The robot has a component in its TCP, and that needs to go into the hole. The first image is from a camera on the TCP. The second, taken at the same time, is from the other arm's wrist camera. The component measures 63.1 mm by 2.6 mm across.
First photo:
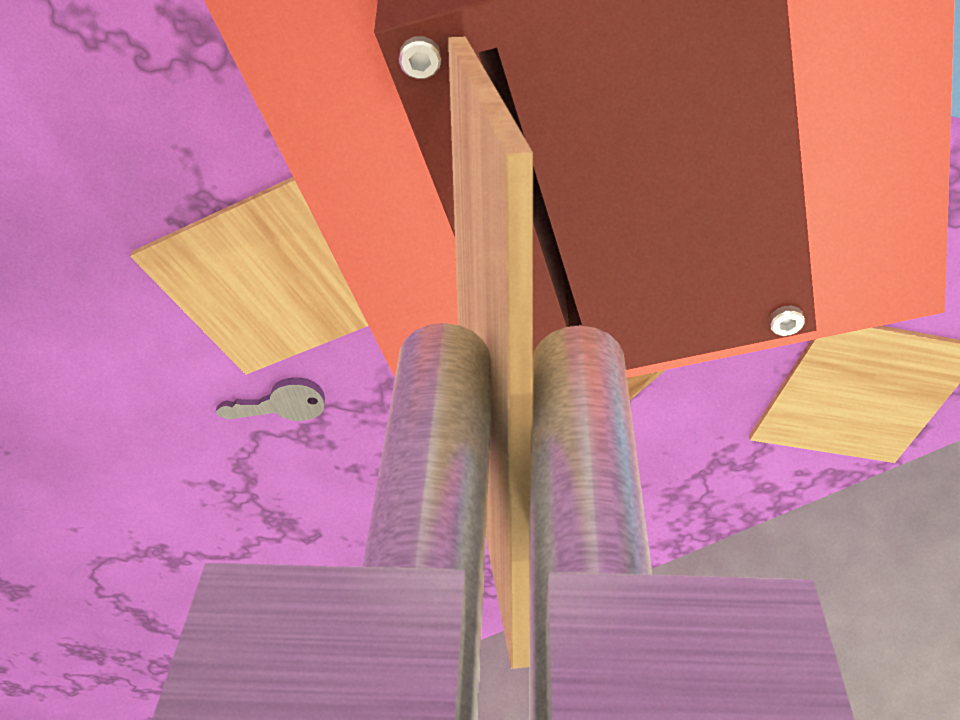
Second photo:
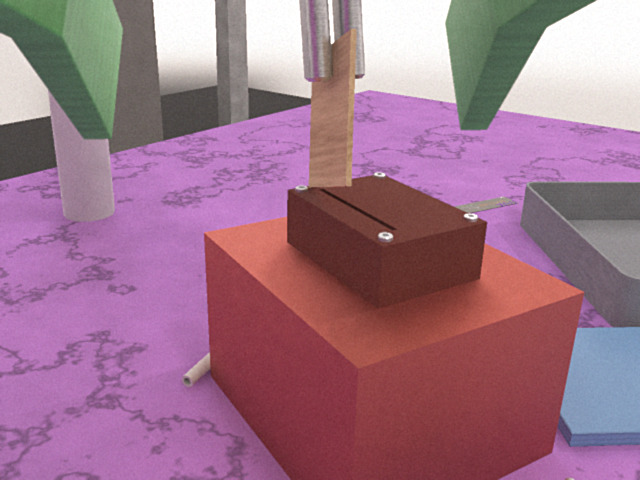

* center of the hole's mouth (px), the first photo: (538, 210)
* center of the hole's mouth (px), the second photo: (354, 207)
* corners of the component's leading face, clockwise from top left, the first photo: (448, 38), (465, 37), (475, 403), (460, 404)
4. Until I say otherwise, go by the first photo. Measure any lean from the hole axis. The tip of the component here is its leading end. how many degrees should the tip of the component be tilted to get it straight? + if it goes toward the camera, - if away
+18.7°
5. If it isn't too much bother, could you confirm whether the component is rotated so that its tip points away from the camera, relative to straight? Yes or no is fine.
Yes
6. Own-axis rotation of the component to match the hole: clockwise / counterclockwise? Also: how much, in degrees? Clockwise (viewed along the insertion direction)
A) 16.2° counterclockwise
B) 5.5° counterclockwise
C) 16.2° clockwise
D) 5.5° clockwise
A
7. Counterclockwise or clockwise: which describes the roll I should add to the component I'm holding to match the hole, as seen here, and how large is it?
Counterclockwise, 16.2°.
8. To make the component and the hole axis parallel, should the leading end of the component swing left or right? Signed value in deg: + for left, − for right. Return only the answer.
-6.4
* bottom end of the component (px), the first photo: (462, 235)
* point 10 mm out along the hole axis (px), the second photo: (355, 188)
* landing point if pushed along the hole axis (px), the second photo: (327, 207)
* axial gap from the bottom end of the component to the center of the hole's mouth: 10.4 mm
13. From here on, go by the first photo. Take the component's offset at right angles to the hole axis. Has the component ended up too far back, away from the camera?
No
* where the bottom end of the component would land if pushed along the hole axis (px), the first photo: (462, 197)
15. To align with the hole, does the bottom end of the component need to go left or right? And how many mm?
right, 12.8 mm
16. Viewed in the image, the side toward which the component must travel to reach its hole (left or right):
Right
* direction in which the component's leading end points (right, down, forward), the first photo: [-0.11, -0.44, 0.89]
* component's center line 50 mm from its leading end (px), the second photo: (331, 80)
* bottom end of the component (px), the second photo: (327, 187)
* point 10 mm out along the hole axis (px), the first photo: (541, 247)
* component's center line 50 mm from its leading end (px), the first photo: (501, 373)
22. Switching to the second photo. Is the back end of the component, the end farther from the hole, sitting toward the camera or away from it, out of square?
Away from it
